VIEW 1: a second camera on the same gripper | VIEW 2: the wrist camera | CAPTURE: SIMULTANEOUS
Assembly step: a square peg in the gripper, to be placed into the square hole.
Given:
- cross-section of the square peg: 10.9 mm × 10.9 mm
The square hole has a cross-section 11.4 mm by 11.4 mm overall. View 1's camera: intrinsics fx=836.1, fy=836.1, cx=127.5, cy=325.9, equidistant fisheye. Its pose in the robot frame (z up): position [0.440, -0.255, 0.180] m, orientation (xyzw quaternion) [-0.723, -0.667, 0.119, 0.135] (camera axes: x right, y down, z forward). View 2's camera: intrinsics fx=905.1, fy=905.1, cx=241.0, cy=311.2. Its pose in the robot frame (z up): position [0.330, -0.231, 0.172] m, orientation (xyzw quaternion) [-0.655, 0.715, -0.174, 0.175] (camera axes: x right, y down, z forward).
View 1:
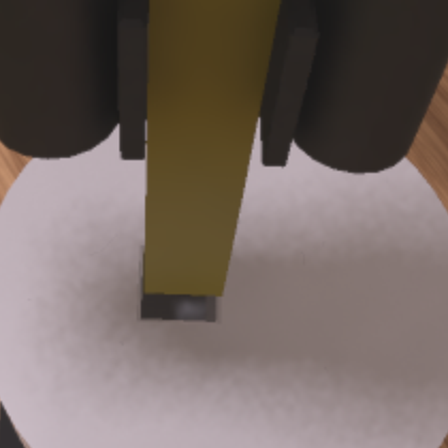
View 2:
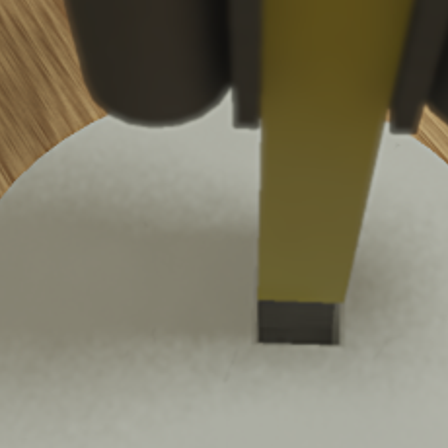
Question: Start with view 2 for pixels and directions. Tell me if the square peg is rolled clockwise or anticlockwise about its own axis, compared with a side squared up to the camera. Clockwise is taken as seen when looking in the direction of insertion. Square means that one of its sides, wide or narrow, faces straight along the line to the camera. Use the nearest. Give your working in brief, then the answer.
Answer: Across its tip, its midline runs from x=263, y=263 to x=338, y=266
Square to the camera, that would run from x=264, y=261 to x=338, y=269
So it's rolled about 5° anticlockwise
Final answer: Anticlockwise
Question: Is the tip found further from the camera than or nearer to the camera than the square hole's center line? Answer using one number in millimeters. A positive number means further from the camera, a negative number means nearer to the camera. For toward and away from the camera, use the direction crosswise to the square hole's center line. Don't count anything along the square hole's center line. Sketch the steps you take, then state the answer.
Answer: View 2: tip at x=301, y=265, square hole at x=298, y=305
View 1: tip at x=183, y=262, square hole at x=179, y=283
Let g be the gap along the axis, d the offset away from view 2's camera, and s the offset to the right in view 2
s ≈ 0.0 mm
In view 2 it looks 5.2 mm out along the axis: 0.49 g + 0.87 d = 5.2
In view 1 it looks 3.1 mm out along the axis: 0.41 g - 0.91 d - 0.07 s = 3.1
Solving: g = 9.3 mm, d = 0.8 mm
Final answer: 0.8
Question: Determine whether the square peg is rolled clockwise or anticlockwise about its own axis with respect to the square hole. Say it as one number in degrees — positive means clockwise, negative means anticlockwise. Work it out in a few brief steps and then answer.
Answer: Across its tip, its midline runs from x=263, y=263 to x=338, y=266
Matched to the square hole, that would run from x=263, y=263 to x=338, y=266
So it's rolled about 0°
Final answer: 0
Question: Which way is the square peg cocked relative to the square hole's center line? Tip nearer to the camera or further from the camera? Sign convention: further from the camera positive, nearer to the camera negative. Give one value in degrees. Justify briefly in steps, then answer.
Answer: Tip at x=301, y=265
30 mm back along its center line: x=317, y=124
If it were straight, that would be at x=312, y=108
The difference has a component of 15.8 px nearer to the camera
At about 7.81 px/mm, that's 15.8 / 7.81 = 2.0 mm
Its tail end leans asin(2.0 / 30) = 4° that way, so its tip points further from the camera
Final answer: 4
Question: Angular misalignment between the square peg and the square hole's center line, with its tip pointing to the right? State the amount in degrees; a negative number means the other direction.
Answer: -1
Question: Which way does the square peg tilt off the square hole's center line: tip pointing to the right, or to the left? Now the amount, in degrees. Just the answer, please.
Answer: 1° left
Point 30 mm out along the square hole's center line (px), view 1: x=195, y=184
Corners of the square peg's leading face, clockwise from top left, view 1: x=150, y=231, x=217, y=234, x=217, y=294, x=148, y=291
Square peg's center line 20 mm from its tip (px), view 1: x=191, y=182
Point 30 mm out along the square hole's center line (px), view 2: x=308, y=171
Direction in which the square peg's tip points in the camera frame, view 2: [0.01, 0.42, 0.91]
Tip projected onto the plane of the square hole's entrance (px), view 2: x=298, y=300
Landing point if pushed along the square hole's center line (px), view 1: x=179, y=288
